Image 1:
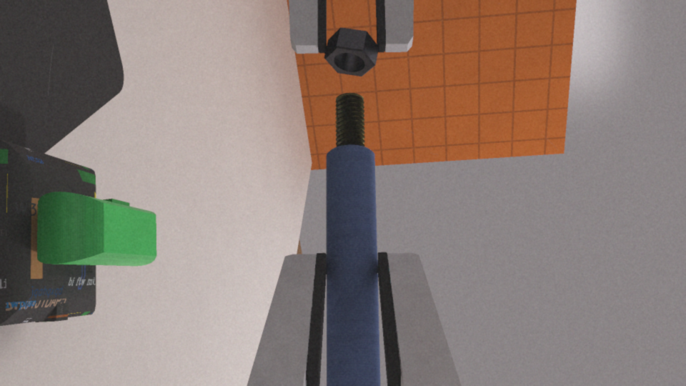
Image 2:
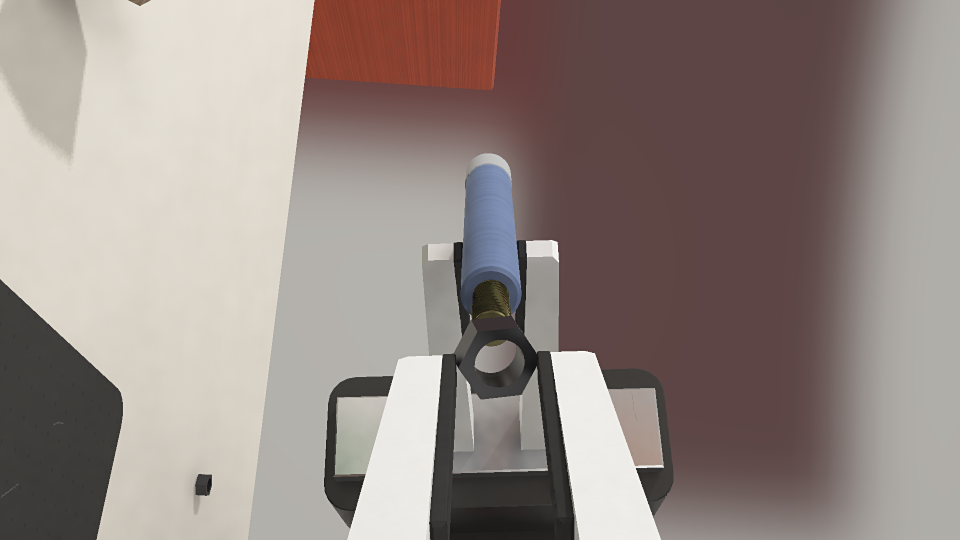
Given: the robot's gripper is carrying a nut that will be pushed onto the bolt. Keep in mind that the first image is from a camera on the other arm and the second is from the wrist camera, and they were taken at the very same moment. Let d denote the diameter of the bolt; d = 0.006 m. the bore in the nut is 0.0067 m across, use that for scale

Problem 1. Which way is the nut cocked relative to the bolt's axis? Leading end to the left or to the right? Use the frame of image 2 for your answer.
left

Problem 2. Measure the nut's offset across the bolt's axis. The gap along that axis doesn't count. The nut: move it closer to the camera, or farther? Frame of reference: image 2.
Farther

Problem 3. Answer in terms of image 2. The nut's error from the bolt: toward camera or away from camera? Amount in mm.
Toward camera, 1 mm.

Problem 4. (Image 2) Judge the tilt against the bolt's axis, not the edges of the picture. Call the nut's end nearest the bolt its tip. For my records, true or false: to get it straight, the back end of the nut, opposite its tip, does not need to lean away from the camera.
False

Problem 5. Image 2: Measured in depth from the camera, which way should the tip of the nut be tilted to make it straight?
Toward the camera

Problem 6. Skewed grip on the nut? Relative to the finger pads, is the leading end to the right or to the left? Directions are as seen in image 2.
left
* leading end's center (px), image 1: [349, 62]
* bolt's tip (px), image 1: [349, 98]
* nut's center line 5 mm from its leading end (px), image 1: [353, 43]
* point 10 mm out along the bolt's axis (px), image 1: [349, 55]
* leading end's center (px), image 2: [492, 350]
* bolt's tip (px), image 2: [491, 329]
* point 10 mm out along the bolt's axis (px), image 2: [492, 361]
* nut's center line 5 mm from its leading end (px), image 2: [499, 363]
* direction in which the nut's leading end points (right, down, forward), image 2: [-0.18, -0.27, 0.95]
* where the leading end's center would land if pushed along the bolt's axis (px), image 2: [491, 321]
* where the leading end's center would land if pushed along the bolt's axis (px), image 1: [349, 101]
